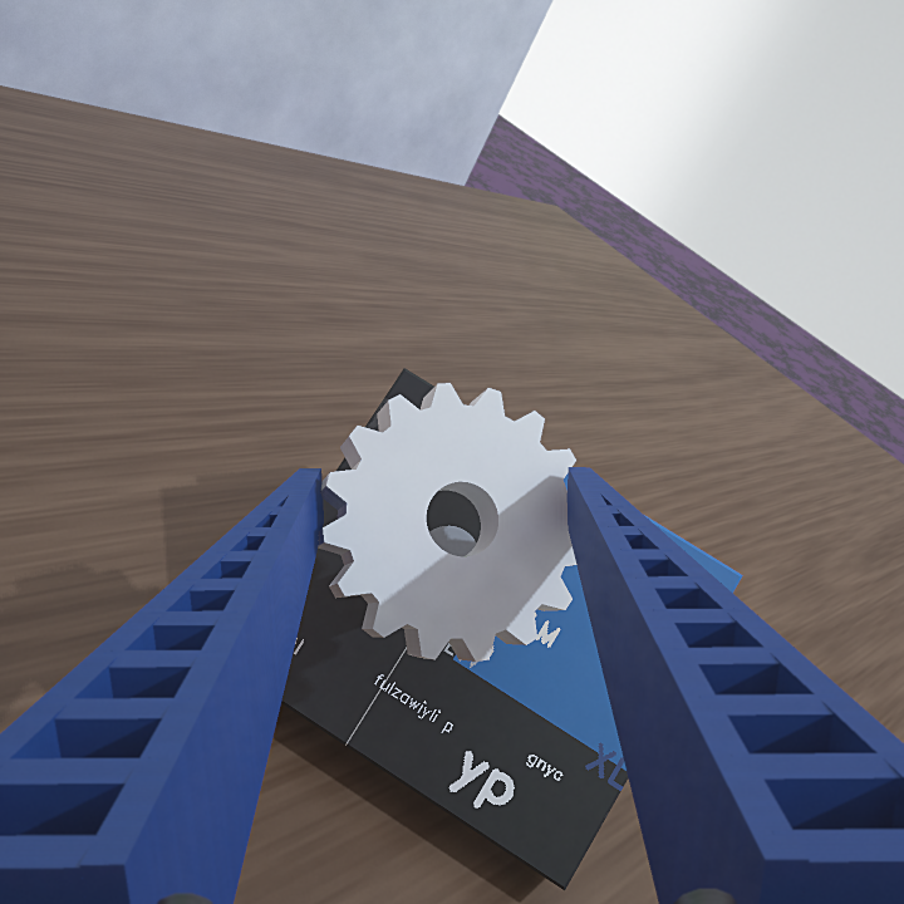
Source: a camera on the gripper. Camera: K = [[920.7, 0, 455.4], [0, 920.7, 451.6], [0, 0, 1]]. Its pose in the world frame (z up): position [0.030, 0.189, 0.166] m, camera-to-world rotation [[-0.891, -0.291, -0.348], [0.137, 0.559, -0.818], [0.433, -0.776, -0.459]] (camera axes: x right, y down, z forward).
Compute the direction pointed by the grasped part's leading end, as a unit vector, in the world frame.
[-0.14, -0.71, -0.69]
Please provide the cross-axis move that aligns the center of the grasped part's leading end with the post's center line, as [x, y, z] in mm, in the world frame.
[-1.3, 3.4, -3.1]
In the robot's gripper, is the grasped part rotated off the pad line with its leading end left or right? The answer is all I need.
Left
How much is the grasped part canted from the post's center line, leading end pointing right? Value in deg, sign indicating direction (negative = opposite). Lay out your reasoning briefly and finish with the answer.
Leading end at (446, 525)
10 mm back along its center line: (461, 519)
If it were straight, that would be at (447, 519)
The difference has a component of 14.3 px right
At about 5.56 px/mm, that's 14.3 / 5.56 = 2.6 mm
Its back end leans asin(2.6 / 10) = 15° that way, so its leading end points left
So: -15
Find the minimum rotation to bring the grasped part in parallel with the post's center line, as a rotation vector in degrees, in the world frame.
[-3, 10, -10]
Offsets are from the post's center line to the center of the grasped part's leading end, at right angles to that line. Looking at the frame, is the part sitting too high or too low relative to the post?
Too high
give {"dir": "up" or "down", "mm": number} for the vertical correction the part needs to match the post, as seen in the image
{"dir": "down", "mm": 4.7}
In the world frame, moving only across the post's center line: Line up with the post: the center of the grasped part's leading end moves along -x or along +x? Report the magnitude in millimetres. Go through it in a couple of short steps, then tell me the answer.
Move right ≈ 0.3 mm, along [-0.90, 0.13, 0.43]
Move down in the image ≈ 4.7 mm, along [-0.22, 0.70, -0.68]
x: 0.3 × -0.9 + 4.7 × -0.22 = -1.3 mm
So: -x, 1.3 mm
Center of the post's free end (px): (448, 557)
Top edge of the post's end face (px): (448, 525)
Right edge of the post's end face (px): (479, 557)
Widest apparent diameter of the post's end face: 63 px
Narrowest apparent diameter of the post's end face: 63 px
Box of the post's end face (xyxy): [416, 525, 479, 589]
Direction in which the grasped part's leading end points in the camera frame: [-0.27, 0.18, 0.95]
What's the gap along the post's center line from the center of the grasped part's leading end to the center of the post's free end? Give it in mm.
Can't tell exactly from nearly end-on: probably 3 to 24 mm. A side view would help.
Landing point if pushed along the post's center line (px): (446, 534)
